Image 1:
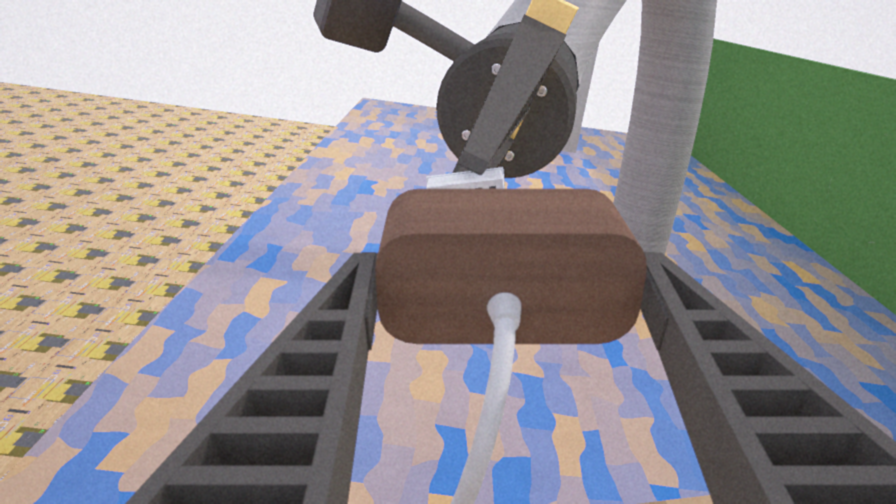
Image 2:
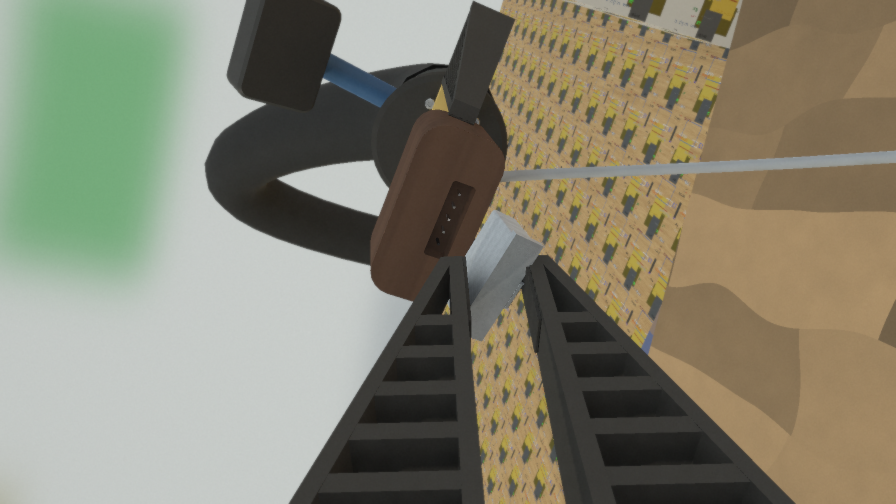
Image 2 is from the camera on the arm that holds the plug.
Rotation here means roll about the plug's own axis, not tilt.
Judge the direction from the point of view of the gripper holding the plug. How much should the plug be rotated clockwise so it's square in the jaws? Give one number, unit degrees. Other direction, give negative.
-31

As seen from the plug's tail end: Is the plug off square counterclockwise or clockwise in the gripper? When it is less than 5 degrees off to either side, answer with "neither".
Clockwise

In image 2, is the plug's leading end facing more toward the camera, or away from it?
Away

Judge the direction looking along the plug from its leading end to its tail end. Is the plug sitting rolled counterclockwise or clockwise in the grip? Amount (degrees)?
31 degrees counterclockwise
